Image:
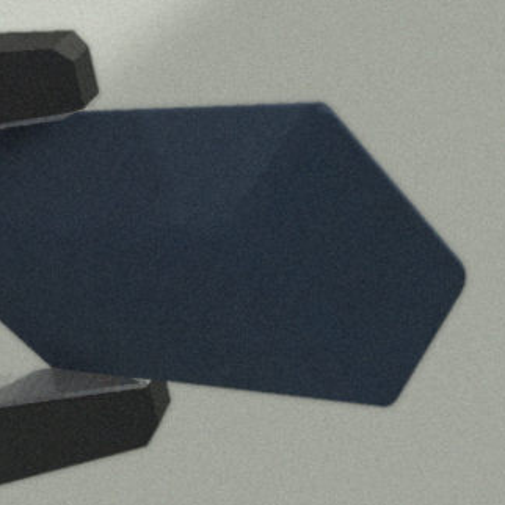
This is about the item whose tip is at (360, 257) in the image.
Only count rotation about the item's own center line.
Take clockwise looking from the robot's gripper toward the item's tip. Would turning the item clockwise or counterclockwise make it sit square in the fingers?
counterclockwise
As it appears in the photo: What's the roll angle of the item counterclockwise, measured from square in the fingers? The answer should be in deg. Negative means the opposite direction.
31
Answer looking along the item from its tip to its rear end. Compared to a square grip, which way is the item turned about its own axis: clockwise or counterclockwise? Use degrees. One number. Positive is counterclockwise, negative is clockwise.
31
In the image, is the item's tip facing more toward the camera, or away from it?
toward
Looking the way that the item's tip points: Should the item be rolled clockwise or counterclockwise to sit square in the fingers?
counterclockwise
